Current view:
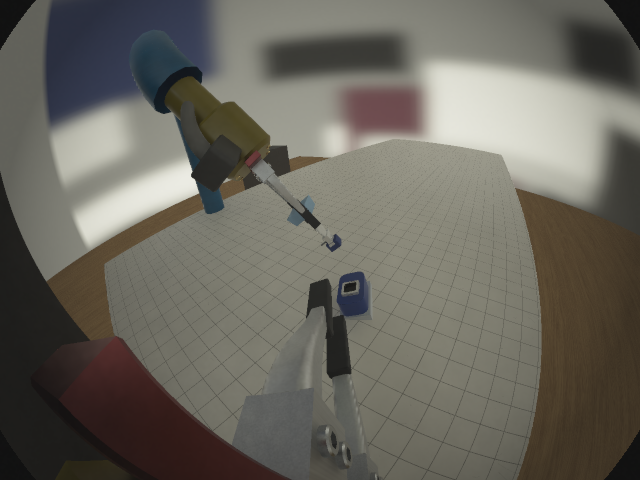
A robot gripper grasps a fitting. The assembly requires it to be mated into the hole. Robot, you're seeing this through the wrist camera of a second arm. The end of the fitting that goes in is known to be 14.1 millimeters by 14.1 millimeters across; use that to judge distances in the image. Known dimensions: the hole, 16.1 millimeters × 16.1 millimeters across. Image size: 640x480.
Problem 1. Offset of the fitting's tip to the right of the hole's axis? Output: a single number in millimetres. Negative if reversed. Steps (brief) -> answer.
Tip at (336, 245), hole at (350, 287)
Gap along the axis ≈ 63.8 mm
Pushed straight in, it lands at (352, 286)
Its miss has a component of 2.9 px right
Scale that way ≈ 0.79 px/mm
Offset = 2.9 / 0.79 = 3.7 mm
=> 3.7

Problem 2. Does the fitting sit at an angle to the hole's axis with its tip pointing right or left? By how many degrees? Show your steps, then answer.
Tip at (336, 245)
30 mm back along its center line: (318, 227)
If it were straight, that would be at (327, 222)
The difference has a component of 10.2 px left
At about 0.94 px/mm, that's 10.2 / 0.94 = 10.9 mm
Its tail end leans asin(10.9 / 30) = 21° that way, so its tip points right
=> Right, 21°

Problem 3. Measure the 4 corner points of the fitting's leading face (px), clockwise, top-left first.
(332, 245), (341, 239), (341, 245), (332, 252)

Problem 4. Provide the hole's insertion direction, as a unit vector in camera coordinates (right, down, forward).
[0.36, 0.82, 0.45]

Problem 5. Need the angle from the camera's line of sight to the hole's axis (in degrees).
50°

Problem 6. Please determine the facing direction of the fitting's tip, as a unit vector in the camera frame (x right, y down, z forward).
[0.68, 0.67, 0.31]
